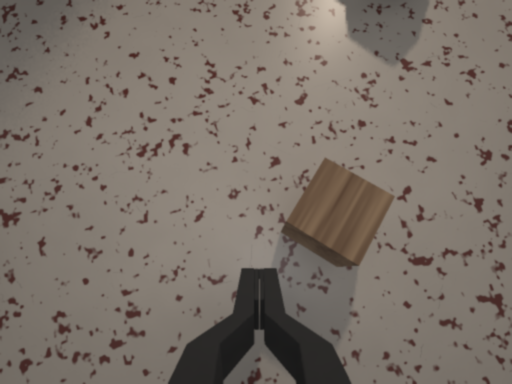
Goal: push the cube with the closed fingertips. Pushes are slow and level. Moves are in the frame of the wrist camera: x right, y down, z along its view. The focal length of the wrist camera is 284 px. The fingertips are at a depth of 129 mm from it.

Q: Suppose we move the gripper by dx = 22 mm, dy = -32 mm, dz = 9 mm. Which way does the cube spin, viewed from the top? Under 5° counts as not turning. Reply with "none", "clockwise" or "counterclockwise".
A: clockwise
